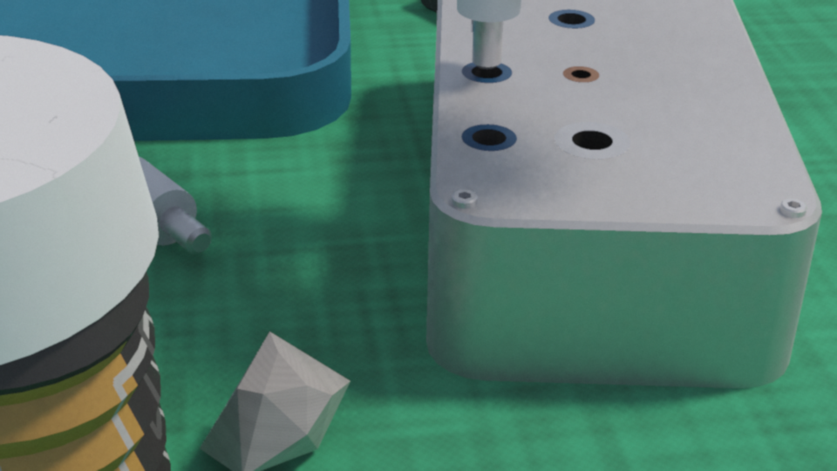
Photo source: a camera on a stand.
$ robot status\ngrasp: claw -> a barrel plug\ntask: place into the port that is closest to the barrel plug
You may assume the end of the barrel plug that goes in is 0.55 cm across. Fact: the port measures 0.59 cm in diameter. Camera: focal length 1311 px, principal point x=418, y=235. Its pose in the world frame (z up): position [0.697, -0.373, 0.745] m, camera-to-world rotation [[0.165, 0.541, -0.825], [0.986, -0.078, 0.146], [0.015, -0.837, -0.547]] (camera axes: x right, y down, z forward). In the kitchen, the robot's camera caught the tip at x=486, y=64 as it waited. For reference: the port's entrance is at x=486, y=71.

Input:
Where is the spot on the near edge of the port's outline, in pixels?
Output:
x=486, y=78
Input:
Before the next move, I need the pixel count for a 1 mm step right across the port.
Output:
5.4
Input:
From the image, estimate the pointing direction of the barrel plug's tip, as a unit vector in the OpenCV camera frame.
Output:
[-0.01, 0.84, 0.54]
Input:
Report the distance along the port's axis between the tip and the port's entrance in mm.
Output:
1.5 mm
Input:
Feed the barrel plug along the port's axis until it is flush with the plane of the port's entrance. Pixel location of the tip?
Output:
x=486, y=71
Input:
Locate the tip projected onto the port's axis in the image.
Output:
x=487, y=64
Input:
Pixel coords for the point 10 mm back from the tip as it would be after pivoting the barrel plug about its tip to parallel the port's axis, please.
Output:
x=488, y=14
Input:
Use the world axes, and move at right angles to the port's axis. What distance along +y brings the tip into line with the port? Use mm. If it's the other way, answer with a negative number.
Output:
0.1
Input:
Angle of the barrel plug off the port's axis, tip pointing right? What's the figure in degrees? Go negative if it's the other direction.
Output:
0
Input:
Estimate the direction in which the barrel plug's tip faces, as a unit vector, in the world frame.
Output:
[0.00, 0.01, -1.00]
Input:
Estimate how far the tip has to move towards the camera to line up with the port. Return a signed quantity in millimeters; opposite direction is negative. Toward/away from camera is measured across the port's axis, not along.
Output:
0.0
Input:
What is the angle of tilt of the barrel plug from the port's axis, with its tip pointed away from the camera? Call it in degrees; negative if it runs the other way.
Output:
0
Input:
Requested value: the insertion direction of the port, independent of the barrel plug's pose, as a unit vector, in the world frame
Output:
[0.00, 0.00, -1.00]
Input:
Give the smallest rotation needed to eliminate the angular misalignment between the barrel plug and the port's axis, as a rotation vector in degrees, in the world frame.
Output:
[0, 0, 0]
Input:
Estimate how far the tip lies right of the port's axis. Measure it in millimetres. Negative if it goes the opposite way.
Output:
-0.1
